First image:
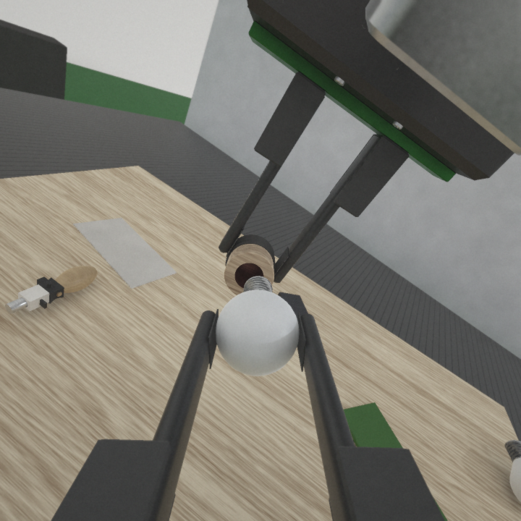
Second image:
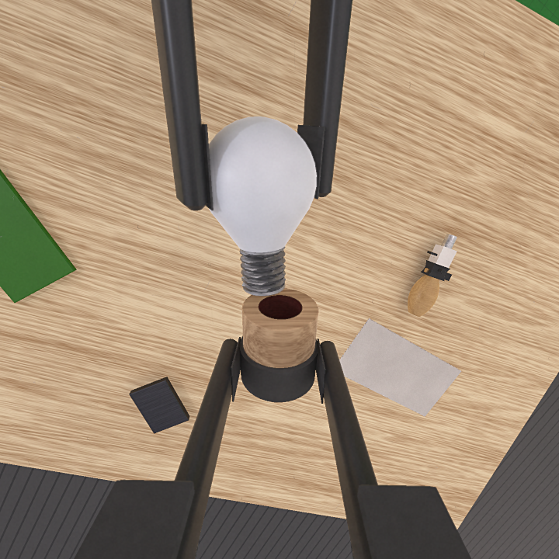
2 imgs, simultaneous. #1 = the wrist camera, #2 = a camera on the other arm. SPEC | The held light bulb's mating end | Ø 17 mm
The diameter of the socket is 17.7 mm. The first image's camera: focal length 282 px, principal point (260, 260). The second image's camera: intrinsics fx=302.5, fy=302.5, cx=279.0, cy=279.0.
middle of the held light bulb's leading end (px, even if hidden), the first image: (258, 287)
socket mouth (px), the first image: (249, 276)
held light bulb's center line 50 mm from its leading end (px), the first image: (257, 348)
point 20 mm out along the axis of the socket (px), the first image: (247, 291)
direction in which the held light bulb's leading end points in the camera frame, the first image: [0.00, -0.42, 0.91]
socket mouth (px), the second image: (280, 306)
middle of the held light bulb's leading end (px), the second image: (264, 287)
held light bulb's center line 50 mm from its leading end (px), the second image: (257, 145)
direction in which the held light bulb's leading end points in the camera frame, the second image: [0.02, 0.91, 0.41]
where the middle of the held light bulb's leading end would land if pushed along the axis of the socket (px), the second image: (263, 305)
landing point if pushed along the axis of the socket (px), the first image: (258, 281)
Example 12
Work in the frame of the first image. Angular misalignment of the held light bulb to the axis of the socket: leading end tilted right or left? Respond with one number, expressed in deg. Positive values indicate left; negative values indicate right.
1
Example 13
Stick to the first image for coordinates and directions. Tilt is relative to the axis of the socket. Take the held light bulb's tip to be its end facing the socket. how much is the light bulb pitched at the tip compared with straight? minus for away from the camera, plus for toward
+5°
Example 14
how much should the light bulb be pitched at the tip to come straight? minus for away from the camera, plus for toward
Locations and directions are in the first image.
-5°
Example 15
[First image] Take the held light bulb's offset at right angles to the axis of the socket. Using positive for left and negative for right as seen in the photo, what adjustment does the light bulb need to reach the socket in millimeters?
+5.8 mm
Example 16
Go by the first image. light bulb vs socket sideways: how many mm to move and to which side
5.8 mm, left
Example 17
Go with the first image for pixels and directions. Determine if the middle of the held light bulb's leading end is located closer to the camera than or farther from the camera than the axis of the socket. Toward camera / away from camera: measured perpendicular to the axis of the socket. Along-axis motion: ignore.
farther
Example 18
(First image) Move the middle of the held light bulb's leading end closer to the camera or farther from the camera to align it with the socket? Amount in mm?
closer, 3.1 mm
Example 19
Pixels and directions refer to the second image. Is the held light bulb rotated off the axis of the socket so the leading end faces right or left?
right
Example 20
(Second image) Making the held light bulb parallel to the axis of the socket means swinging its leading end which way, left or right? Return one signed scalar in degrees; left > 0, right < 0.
3
